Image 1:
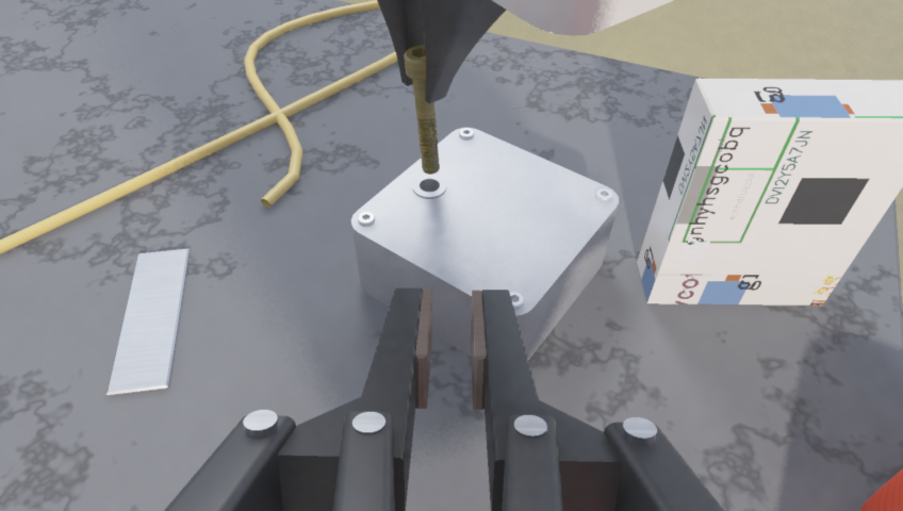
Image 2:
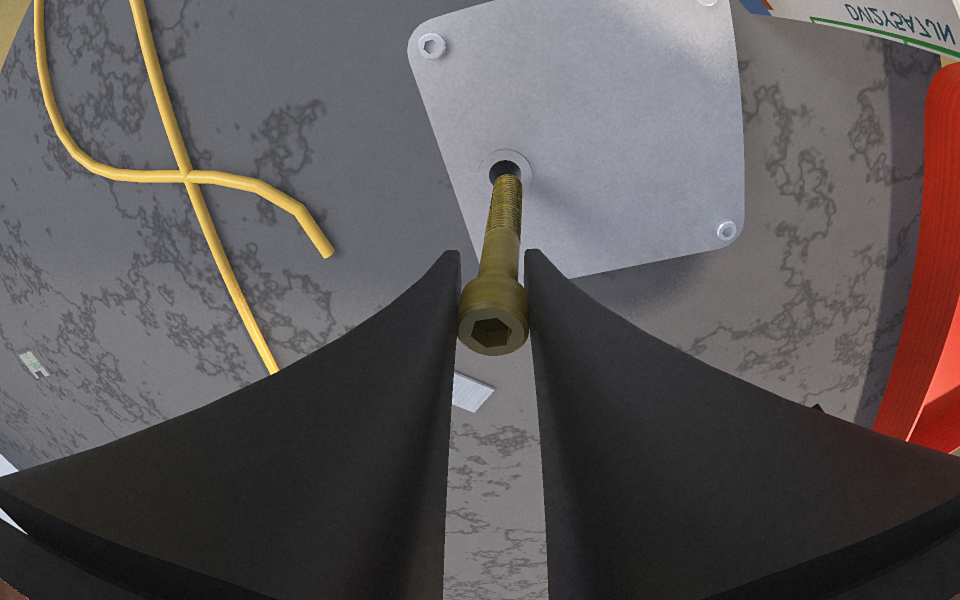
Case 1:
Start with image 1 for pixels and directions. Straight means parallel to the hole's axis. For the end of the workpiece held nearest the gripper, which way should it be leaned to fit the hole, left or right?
right
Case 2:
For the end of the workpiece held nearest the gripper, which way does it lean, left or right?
left
